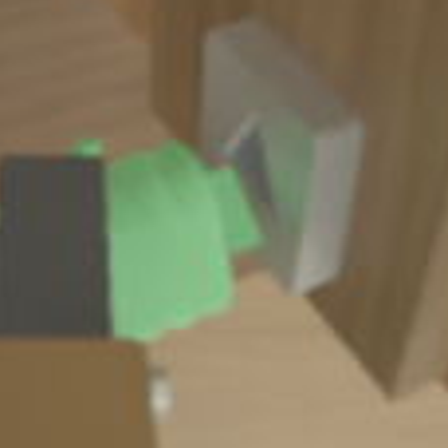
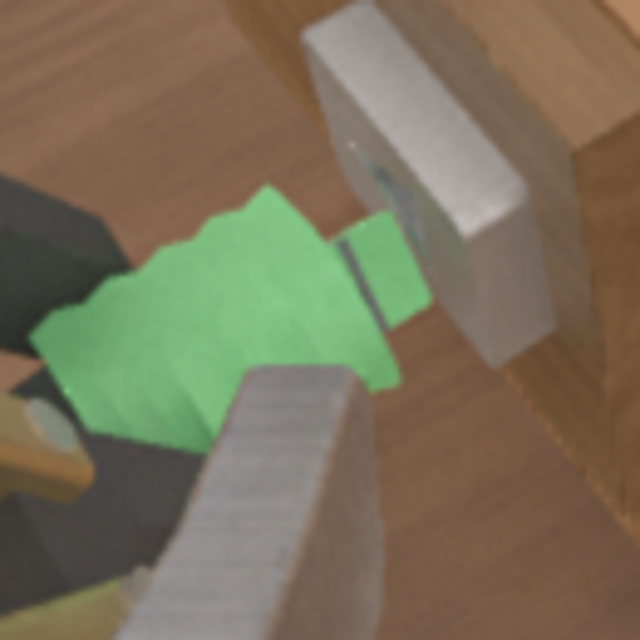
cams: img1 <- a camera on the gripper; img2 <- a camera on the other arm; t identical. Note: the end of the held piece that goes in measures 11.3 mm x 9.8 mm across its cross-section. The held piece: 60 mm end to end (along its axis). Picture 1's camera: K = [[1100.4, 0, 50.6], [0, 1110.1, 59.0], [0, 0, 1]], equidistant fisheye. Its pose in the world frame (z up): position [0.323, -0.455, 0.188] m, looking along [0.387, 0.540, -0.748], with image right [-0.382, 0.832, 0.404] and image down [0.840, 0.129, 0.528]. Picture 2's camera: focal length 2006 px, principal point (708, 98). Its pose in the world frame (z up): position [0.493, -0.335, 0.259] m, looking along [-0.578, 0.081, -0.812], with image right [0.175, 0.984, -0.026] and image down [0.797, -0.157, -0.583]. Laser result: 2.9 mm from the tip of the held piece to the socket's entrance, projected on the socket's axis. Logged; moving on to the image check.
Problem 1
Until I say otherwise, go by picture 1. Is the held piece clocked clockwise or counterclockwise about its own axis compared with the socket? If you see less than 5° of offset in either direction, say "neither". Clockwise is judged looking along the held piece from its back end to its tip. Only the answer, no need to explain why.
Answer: counterclockwise
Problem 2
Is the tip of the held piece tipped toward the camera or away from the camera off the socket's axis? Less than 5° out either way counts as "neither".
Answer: neither
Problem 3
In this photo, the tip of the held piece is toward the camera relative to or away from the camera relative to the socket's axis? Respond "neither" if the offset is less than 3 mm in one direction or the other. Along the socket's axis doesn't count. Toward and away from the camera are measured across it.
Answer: neither
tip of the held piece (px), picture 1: (239, 209)
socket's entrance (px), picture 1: (250, 164)
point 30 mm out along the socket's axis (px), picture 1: (50, 235)
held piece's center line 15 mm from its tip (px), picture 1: (142, 245)
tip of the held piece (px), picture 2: (397, 242)
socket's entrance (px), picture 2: (398, 204)
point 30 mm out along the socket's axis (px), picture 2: (123, 372)
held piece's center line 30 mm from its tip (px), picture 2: (114, 417)
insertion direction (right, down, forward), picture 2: [0.80, -0.50, 0.33]
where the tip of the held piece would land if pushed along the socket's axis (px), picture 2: (423, 226)
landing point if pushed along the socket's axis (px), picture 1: (256, 203)
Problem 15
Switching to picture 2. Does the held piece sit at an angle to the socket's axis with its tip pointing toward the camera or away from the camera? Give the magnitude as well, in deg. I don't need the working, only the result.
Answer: 0°
